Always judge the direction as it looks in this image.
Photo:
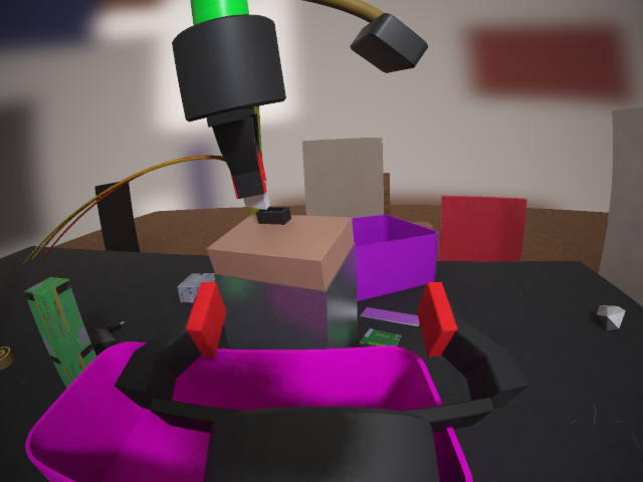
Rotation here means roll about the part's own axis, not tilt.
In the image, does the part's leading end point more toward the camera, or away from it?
Away
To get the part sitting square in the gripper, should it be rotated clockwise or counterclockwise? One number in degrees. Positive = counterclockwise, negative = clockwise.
30
